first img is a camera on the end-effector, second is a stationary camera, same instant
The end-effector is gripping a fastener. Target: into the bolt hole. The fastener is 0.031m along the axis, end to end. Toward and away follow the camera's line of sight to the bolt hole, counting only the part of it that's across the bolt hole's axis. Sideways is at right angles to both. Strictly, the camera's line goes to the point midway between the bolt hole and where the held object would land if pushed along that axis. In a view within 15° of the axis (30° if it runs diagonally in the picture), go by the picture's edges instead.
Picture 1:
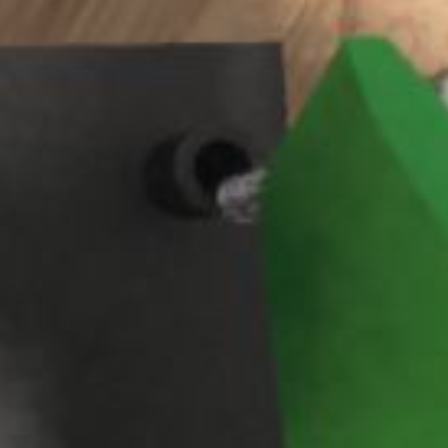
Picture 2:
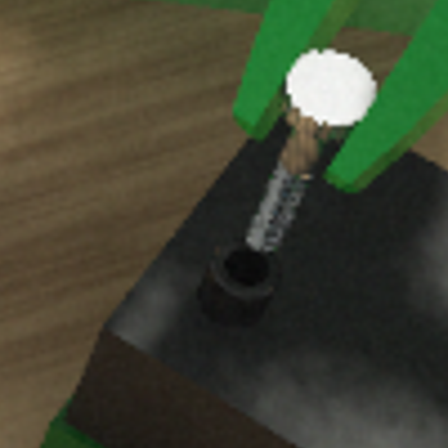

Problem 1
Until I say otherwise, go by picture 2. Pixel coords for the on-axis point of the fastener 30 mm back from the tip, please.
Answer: (329, 92)
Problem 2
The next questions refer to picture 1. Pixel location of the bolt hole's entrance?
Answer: (222, 168)
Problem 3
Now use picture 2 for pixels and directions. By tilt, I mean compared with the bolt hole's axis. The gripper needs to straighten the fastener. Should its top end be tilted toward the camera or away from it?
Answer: away
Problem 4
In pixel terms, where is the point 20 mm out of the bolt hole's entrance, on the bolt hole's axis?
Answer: (293, 169)
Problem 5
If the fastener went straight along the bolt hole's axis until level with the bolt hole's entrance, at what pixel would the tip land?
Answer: (258, 248)
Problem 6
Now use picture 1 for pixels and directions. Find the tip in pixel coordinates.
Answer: (240, 200)
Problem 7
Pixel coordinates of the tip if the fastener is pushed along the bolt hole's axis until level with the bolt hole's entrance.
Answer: (227, 202)
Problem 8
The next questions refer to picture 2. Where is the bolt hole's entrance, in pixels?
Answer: (247, 267)
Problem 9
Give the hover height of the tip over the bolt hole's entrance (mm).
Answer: 2.1 mm
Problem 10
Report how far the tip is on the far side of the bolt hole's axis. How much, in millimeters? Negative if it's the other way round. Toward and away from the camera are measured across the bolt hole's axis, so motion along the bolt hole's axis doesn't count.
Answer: 3.1
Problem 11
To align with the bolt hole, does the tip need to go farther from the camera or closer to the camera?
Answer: closer
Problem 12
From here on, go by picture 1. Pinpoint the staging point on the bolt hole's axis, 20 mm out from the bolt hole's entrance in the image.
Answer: (365, 134)
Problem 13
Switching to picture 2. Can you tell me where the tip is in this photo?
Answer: (262, 238)
